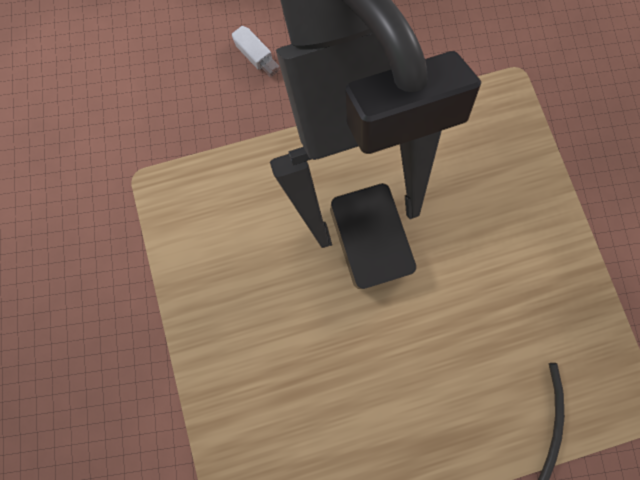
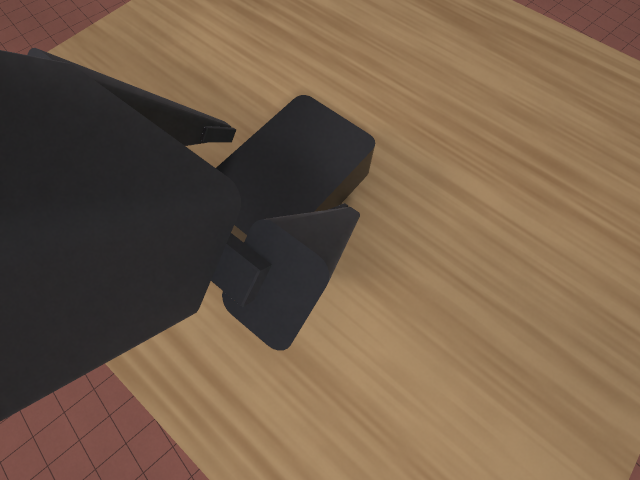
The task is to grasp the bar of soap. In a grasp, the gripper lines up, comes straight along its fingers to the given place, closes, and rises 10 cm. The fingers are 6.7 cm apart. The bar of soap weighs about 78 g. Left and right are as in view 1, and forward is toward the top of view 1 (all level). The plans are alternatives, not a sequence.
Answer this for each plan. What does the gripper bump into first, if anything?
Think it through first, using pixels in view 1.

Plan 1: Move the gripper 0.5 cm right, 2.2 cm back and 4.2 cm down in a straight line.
Path of the gripper's tip: [370, 230] to [369, 261]
Height above the table: 2.4 cm to -1.8 cm
After 2.5 cm, a finger hits the table at [331, 258].
Answer: The table

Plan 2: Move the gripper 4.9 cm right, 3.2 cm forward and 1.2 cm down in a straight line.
Path of the gripper's tip: [370, 230] to [423, 196]
Height above the table: 2.4 cm to 1.3 cm
After 1.0 cm, a finger hits the bar of soap at [341, 237].
Answer: The bar of soap

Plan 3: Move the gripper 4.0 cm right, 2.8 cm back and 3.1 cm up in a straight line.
Path of the gripper's tip: [370, 230] to [431, 261]
Height above the table: 2.4 cm to 5.5 cm
Nothing is in the way.
Answer: Nothing

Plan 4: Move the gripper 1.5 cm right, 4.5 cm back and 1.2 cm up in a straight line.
Path of the gripper's tip: [370, 230] to [392, 285]
Height above the table: 2.4 cm to 3.6 cm
Nothing is in the way.
Answer: Nothing

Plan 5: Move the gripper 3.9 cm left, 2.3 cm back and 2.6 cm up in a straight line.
Path of the gripper's tip: [370, 230] to [322, 254]
Height above the table: 2.4 cm to 5.0 cm
Nothing is in the way.
Answer: Nothing
